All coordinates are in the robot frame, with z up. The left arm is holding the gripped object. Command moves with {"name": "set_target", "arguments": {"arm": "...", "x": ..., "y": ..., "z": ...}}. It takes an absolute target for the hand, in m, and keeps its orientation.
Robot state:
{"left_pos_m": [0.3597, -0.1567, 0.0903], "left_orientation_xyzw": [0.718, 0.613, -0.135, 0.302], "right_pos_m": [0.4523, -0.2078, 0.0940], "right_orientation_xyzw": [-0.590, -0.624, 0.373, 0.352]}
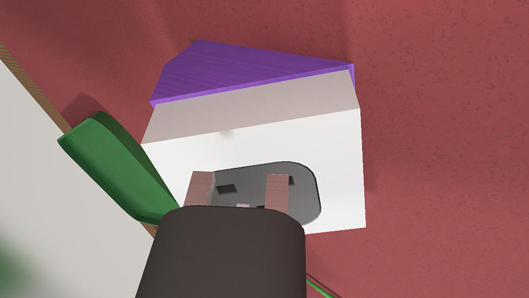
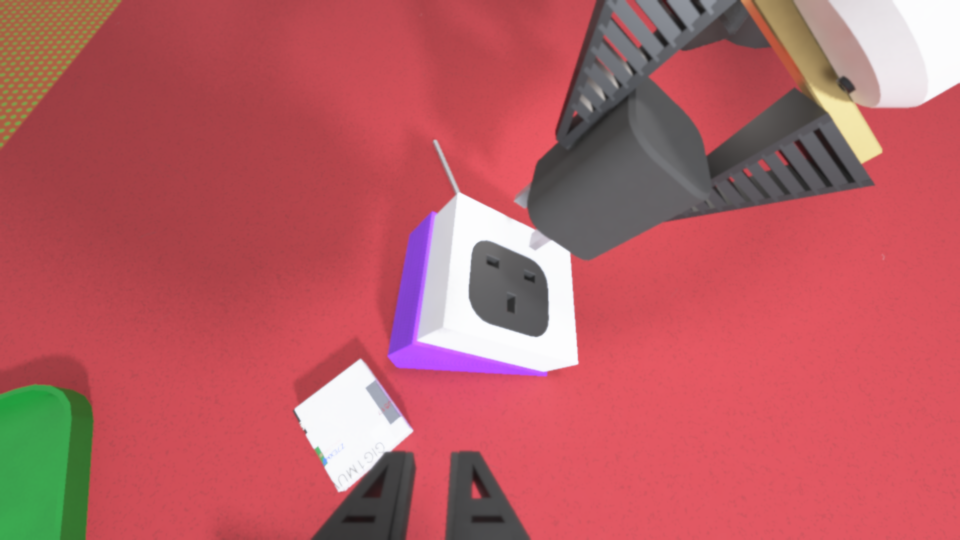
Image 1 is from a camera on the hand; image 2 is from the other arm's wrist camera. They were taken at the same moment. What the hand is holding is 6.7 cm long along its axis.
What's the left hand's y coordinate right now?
-0.1567
